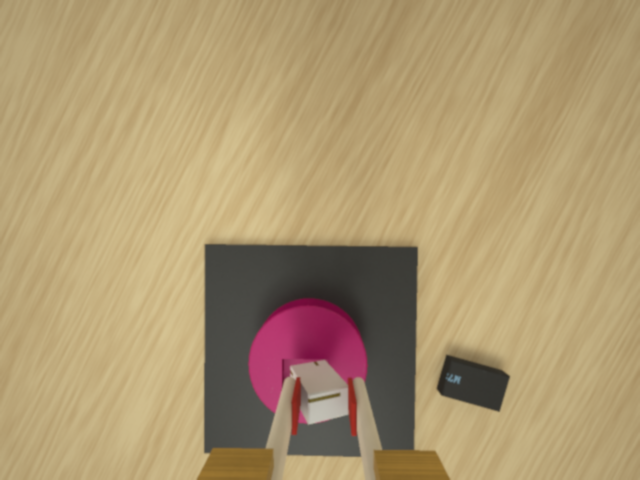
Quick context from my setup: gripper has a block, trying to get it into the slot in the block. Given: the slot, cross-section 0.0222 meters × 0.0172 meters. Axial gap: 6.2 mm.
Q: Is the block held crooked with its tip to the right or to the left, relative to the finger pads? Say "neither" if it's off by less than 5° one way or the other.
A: Left

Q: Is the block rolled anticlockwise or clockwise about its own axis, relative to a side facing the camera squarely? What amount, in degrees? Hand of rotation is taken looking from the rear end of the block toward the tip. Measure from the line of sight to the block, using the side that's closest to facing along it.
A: Clockwise, 33°

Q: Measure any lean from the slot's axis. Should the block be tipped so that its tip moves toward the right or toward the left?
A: Its tip should move toward the right.

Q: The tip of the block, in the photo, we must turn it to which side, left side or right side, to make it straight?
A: right

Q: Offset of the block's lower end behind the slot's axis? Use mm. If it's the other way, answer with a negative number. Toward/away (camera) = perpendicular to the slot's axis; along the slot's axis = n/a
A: -4

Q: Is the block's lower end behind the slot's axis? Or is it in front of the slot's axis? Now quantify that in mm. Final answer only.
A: In front, 4 mm
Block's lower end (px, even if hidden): (307, 374)
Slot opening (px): (305, 377)
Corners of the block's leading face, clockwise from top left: (291, 366), (323, 360), (323, 382), (291, 389)
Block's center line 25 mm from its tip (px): (329, 404)
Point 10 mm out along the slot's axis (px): (303, 388)
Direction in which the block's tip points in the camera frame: [-0.36, -0.03, 0.93]
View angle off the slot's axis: 26°
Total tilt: 22°
